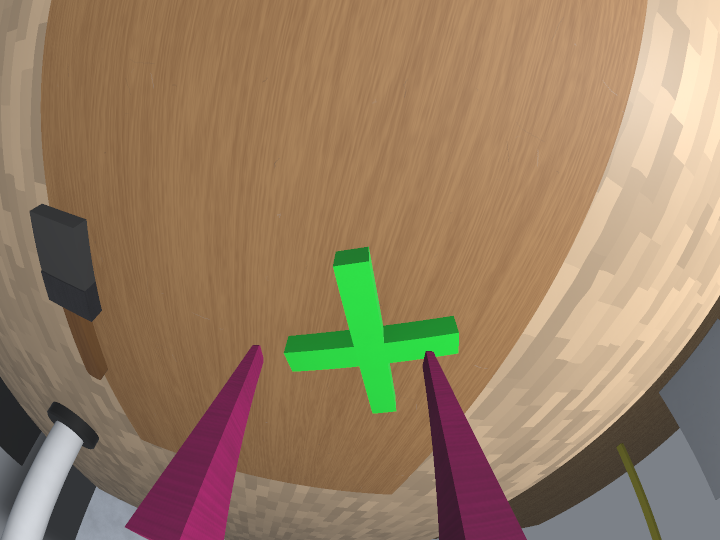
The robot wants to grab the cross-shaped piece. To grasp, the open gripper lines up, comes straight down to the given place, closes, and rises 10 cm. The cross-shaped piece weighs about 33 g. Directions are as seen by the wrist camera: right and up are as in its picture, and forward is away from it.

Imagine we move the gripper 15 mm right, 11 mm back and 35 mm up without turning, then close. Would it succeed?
Yes.

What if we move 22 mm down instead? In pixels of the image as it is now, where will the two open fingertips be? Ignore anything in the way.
(264, 392) and (422, 398)

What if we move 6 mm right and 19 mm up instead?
(270, 317) and (436, 321)
